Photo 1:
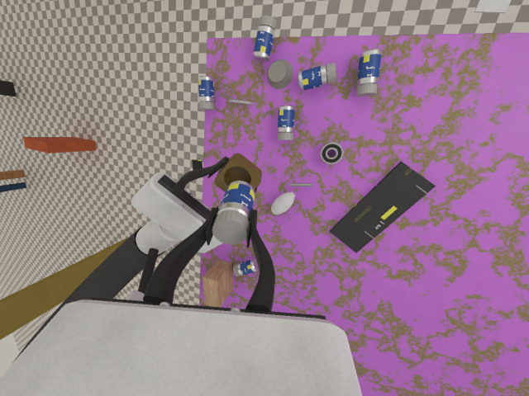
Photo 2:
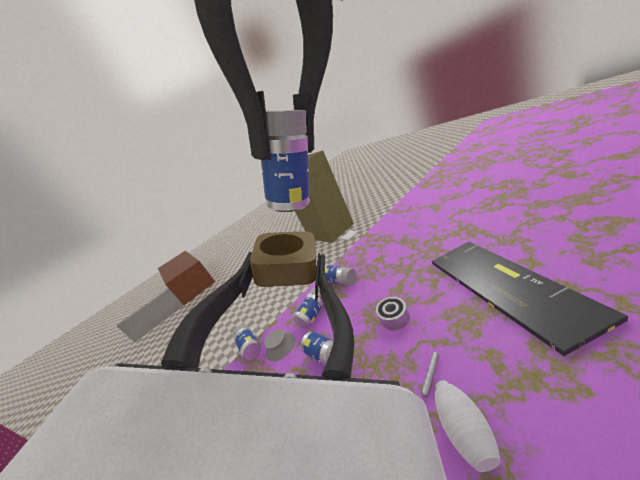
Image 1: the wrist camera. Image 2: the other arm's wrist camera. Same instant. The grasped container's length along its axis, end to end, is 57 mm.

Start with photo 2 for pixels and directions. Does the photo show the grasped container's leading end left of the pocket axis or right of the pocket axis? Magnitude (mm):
Right, 6.2 mm
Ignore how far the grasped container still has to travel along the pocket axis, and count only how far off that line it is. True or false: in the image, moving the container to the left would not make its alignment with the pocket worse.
True
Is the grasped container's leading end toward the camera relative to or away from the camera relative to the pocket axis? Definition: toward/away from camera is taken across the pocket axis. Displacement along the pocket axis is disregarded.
Away
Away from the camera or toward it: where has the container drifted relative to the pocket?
Away from it
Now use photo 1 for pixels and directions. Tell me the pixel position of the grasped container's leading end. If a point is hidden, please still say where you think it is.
(240,192)
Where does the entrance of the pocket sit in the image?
(237,178)
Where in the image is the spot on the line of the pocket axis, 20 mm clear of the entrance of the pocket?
(234,188)
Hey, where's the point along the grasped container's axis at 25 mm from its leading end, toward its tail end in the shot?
(236,207)
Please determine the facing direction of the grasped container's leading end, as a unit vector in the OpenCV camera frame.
[0.08, -0.56, 0.82]
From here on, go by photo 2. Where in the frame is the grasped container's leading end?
(287,204)
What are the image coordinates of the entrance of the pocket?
(281,244)
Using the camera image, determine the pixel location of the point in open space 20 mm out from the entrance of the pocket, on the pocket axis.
(279,217)
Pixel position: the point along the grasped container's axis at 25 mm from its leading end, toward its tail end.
(285,167)
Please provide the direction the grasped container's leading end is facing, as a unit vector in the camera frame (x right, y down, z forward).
[0.01, 0.89, 0.46]
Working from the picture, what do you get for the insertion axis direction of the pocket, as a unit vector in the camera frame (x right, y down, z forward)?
[0.02, 0.89, 0.45]
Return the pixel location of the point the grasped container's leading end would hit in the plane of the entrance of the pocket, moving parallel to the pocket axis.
(290,240)
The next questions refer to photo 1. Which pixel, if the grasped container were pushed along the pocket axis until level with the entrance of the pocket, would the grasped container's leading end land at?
(244,178)
